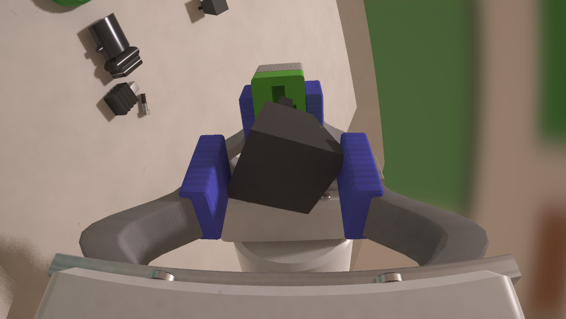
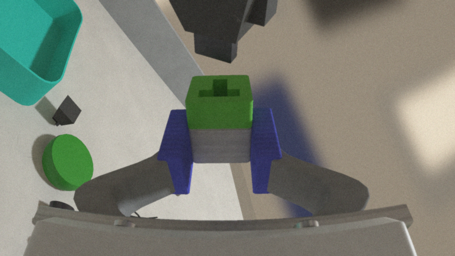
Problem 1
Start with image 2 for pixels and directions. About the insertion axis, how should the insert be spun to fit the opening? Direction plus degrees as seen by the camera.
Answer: CCW 26°

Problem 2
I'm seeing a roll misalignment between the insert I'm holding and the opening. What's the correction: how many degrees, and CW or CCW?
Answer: 26° CCW

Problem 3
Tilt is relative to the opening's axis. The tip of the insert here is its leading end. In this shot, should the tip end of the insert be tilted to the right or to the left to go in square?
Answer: It should be tilted to the right.

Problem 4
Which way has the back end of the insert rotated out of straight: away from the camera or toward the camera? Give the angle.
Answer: Toward the camera, 16°

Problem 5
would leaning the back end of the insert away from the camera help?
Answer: yes

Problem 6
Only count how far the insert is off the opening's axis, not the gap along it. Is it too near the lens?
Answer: No

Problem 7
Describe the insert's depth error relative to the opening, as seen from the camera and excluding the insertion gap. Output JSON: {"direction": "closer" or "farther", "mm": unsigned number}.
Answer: {"direction": "farther", "mm": 1}

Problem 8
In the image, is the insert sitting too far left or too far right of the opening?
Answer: Right

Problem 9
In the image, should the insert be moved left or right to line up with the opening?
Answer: Left

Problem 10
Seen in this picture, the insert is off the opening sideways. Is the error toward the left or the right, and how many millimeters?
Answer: Toward the right, 1 mm
